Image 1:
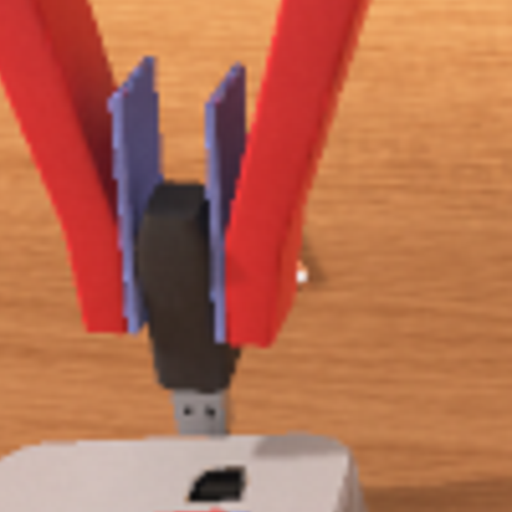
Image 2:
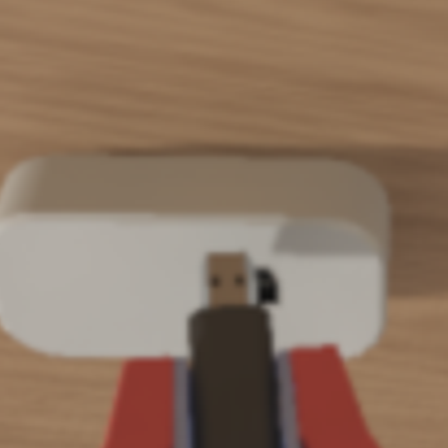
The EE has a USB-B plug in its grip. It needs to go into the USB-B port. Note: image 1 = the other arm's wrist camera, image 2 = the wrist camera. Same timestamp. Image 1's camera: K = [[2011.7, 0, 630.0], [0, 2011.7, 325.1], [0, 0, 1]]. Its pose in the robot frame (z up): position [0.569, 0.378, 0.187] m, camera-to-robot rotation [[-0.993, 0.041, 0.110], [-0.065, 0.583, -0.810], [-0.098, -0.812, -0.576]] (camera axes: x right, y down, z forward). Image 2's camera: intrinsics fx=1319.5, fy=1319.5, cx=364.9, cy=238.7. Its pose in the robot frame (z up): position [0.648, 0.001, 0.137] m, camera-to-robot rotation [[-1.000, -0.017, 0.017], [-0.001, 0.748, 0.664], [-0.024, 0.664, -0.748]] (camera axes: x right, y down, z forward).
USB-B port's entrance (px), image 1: (218, 485)
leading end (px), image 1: (208, 420)
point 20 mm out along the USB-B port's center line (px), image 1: (190, 383)
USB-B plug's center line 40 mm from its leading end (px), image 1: (179, 225)
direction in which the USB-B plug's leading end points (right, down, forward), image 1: [-0.03, 0.74, 0.67]
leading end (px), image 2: (226, 267)
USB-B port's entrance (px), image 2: (251, 285)
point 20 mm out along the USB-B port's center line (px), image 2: (238, 383)
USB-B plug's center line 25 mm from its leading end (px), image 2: (235, 409)
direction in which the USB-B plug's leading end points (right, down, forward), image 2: [-0.11, -0.74, 0.67]
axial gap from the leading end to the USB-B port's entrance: 5.8 mm
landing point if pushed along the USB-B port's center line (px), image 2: (230, 241)
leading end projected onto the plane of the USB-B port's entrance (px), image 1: (216, 449)

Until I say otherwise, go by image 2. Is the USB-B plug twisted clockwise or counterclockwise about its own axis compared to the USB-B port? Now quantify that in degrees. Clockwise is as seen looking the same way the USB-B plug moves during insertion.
clockwise, 2°

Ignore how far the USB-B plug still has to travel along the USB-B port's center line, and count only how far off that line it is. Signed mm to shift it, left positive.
-3.9 mm

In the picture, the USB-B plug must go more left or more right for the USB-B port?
More right

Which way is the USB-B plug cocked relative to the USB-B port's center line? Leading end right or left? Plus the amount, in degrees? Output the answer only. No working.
left, 9°

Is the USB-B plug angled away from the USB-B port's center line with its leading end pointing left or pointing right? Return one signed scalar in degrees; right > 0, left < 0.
-9

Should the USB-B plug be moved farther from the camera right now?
Yes

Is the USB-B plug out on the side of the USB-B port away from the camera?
No

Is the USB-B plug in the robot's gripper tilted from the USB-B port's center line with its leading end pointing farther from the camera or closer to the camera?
closer

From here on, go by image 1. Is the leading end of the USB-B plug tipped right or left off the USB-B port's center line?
left

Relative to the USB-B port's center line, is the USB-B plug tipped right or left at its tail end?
right
